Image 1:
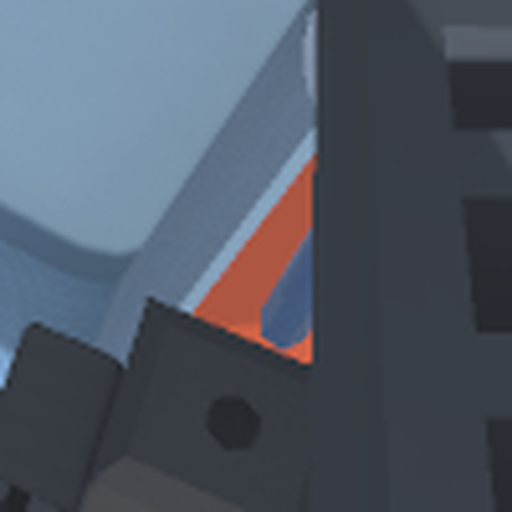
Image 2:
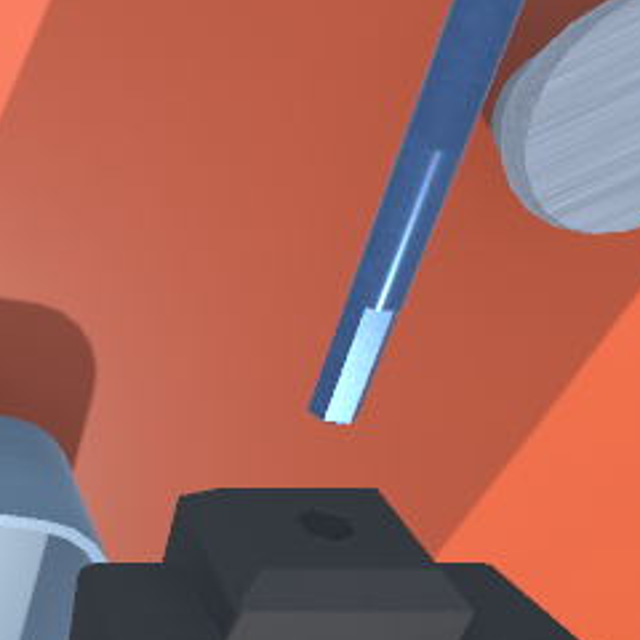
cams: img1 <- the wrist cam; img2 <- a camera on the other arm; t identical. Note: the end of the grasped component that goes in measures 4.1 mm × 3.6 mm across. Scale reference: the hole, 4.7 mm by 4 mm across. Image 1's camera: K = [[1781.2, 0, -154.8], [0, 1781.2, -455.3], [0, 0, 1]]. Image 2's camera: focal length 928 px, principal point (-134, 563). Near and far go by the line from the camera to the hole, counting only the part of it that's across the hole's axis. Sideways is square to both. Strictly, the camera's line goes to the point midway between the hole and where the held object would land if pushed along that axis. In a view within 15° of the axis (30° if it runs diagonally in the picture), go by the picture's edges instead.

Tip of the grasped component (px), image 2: (331, 415)
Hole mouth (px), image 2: (326, 523)
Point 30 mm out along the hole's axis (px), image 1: (289, 314)
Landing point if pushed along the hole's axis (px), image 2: (309, 478)
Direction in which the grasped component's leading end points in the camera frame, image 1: [-0.01, 0.64, 0.77]
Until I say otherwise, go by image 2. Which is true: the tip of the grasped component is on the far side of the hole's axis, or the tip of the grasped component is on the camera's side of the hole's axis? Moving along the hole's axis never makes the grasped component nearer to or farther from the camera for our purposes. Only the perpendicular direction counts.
Far side
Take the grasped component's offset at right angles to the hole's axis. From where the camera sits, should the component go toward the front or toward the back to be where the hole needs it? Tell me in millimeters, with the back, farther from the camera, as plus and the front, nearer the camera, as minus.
-7 mm
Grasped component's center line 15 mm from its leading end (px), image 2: (398, 237)
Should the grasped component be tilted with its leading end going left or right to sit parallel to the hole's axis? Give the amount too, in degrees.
1° right
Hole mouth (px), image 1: (233, 421)
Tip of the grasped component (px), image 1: (281, 326)
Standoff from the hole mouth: 6 mm
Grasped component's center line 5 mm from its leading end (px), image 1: (293, 308)
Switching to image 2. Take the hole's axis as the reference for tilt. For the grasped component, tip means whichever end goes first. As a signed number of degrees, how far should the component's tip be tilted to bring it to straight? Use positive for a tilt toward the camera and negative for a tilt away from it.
-2°
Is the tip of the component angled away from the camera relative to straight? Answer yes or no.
no
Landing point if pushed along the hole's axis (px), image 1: (269, 348)
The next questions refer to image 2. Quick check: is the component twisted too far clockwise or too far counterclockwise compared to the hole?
counterclockwise
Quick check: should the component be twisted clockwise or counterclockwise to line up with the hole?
clockwise
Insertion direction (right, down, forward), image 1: [0.04, 0.64, 0.77]
